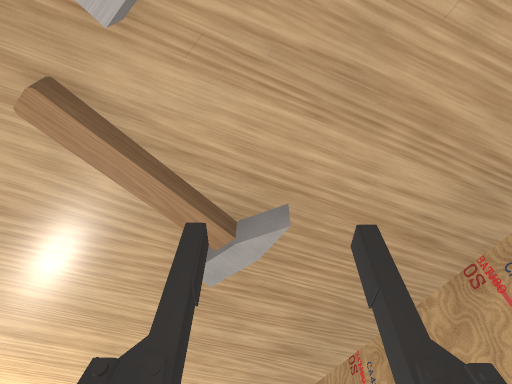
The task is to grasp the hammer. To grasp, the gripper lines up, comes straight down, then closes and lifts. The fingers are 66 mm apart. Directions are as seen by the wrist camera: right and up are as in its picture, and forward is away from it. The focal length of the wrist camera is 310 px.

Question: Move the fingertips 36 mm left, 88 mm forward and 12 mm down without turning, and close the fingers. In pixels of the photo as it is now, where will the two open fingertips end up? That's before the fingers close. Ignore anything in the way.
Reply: [177, 233] and [266, 234]

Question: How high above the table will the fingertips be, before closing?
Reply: 10 mm

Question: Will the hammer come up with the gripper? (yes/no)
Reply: no
